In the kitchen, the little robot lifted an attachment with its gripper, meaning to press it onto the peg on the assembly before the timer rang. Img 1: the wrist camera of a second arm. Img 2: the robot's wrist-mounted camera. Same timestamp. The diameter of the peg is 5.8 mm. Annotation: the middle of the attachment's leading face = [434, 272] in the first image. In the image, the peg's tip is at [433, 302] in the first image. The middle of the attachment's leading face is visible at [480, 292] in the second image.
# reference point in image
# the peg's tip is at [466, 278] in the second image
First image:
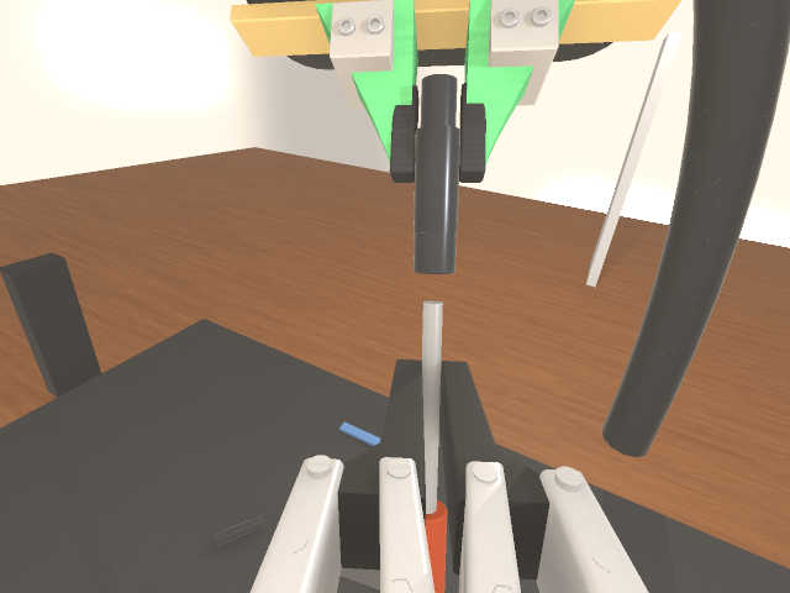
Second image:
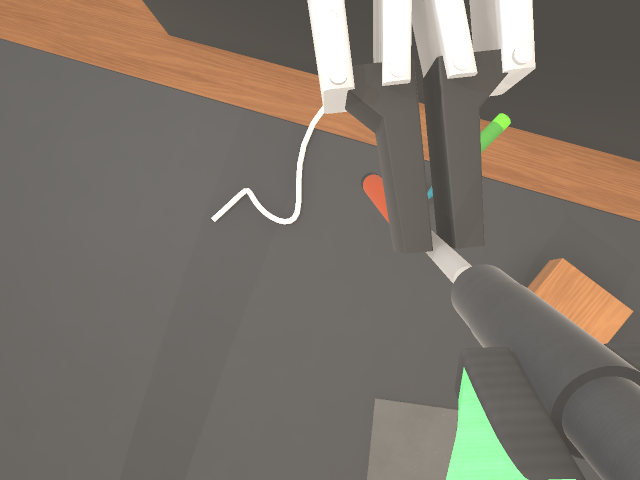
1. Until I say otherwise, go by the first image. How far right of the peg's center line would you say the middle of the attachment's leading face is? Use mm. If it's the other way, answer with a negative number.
0

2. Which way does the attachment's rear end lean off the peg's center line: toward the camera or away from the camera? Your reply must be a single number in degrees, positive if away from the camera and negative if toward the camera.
0
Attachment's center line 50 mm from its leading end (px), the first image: [439, 94]
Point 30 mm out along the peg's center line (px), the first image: [436, 199]
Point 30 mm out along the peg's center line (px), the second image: [529, 342]
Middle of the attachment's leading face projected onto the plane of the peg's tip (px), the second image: [466, 278]
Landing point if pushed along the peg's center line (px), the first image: [433, 302]
